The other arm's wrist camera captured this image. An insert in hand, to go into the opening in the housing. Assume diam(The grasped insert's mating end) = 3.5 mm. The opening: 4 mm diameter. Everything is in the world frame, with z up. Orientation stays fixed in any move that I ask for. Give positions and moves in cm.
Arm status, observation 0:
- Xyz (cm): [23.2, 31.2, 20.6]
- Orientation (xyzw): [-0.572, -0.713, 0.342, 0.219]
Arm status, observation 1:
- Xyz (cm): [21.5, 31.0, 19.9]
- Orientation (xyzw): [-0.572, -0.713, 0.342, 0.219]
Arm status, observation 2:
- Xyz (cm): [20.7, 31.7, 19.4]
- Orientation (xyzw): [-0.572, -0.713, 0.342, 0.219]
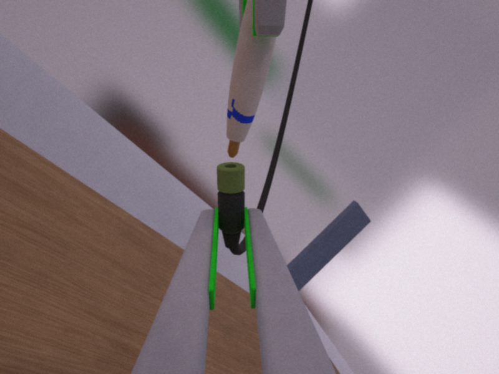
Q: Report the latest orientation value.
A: [-0.572, -0.713, 0.342, 0.219]
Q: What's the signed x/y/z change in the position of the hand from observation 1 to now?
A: [-0.8, 0.7, -0.5]
